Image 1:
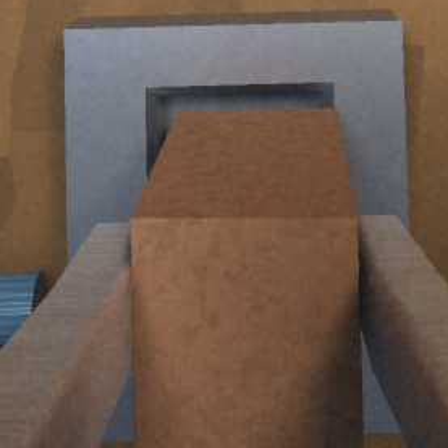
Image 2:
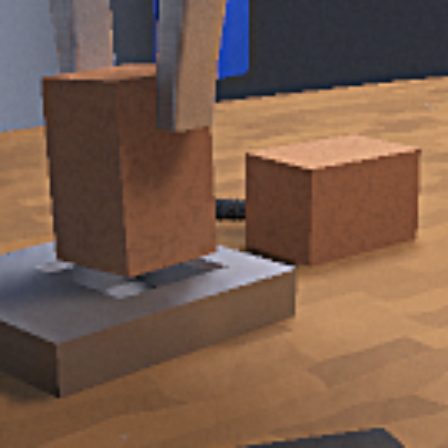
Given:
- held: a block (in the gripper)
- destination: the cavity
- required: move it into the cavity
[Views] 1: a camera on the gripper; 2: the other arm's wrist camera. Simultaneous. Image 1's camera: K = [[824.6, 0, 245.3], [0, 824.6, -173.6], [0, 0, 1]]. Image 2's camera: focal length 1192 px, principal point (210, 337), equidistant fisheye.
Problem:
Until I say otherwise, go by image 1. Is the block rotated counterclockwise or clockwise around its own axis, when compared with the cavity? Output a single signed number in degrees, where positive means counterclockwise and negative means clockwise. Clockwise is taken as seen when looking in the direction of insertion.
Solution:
0

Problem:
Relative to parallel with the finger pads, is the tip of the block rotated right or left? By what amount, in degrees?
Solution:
Right, 4 degrees

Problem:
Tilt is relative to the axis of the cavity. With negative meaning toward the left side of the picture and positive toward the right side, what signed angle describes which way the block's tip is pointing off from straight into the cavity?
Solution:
+4°

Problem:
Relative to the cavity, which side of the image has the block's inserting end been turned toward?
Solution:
Right
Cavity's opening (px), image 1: (241, 180)
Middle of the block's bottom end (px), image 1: (259, 189)
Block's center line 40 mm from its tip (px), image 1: (248, 308)
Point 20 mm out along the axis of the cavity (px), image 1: (242, 227)
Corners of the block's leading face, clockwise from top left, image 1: (178, 109), (336, 108), (341, 270), (182, 270)
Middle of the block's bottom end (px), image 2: (136, 256)
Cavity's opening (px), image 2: (129, 266)
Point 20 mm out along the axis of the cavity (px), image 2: (127, 189)
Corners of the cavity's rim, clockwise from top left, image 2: (43, 266), (137, 241), (217, 266), (121, 294)
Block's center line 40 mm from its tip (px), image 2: (125, 97)
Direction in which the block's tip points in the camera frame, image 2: [0.05, 0.95, 0.32]
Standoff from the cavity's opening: 3.5 mm
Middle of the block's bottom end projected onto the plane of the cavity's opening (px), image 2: (136, 269)
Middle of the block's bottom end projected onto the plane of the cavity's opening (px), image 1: (258, 182)

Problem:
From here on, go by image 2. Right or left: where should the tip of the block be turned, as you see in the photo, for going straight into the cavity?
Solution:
left
